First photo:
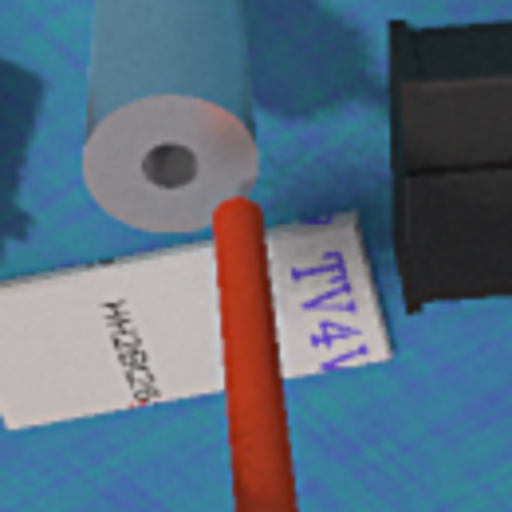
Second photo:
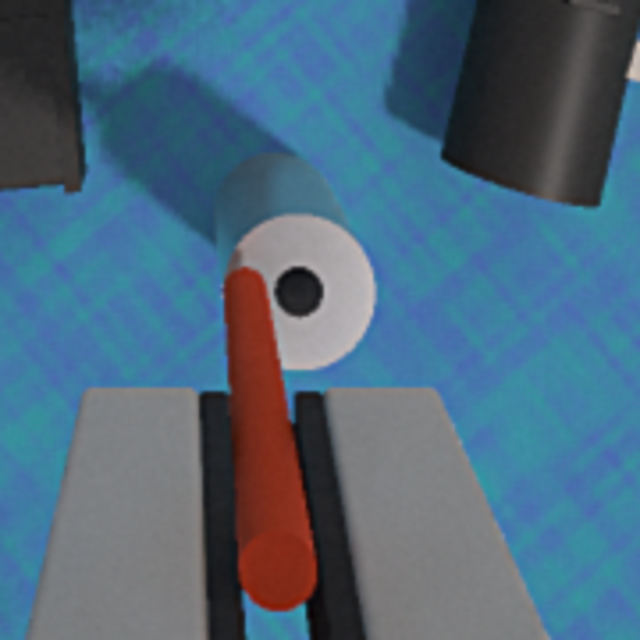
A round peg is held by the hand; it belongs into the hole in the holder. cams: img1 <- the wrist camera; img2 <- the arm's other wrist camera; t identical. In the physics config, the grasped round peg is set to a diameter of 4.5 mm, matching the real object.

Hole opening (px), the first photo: [170, 166]
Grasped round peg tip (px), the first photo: [237, 216]
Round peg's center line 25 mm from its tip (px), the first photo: [261, 454]
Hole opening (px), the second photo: [298, 292]
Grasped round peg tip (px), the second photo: [245, 290]
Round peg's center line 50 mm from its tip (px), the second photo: [271, 516]
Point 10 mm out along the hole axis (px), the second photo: [308, 324]
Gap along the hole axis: 4.9 mm
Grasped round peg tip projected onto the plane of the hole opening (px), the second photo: [242, 275]
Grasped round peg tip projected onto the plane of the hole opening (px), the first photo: [235, 180]

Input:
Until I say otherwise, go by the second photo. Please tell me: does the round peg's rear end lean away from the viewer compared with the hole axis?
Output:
No

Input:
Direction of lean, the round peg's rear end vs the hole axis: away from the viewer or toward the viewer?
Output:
Toward

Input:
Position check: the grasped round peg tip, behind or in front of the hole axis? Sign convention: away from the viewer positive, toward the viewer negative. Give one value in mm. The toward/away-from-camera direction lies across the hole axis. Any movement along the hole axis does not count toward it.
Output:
-3.1

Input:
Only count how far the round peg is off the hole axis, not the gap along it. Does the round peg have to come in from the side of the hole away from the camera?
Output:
No

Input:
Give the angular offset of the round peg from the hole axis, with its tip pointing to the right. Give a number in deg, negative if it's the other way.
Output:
+1

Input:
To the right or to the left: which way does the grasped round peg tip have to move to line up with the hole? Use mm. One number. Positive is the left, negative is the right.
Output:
-5.4
